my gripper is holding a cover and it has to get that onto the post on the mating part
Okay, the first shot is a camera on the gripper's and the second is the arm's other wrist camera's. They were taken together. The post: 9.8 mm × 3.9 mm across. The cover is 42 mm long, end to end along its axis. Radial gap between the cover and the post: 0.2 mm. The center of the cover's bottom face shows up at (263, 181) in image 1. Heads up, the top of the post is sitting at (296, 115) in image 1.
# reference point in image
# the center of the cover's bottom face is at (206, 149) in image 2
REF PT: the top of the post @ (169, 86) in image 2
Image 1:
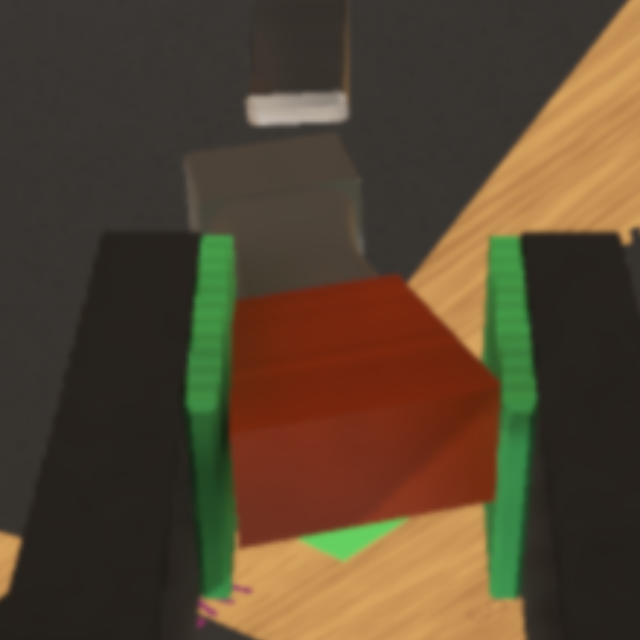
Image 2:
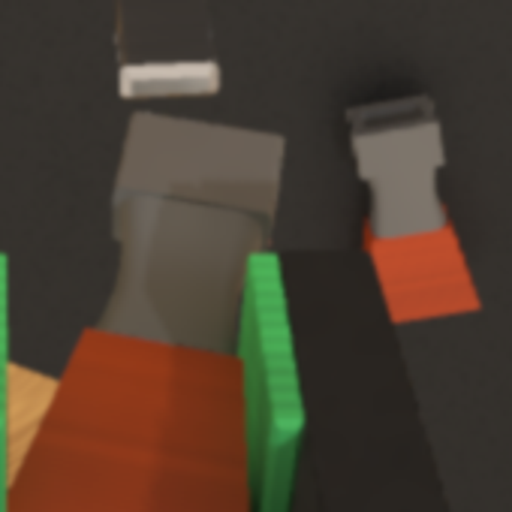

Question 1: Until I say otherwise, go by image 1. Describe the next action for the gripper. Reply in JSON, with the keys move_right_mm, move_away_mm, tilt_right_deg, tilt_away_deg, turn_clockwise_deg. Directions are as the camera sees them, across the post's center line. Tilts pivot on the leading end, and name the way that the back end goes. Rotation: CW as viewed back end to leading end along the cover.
{"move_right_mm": 2.9, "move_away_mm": 0.4, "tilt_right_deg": -12, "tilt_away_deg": 16, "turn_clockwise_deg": -3}
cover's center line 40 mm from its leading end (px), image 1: (364, 448)
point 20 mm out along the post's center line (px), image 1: (291, 270)
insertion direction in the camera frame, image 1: [0.00, -0.65, 0.76]
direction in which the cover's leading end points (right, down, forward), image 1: [-0.23, -0.41, 0.88]
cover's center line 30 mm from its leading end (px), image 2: (149, 429)
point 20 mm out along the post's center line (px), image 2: (185, 215)
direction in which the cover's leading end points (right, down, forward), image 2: [0.23, -0.70, 0.68]
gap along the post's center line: 9.5 mm
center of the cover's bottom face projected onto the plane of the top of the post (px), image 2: (197, 90)
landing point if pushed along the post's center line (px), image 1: (267, 111)
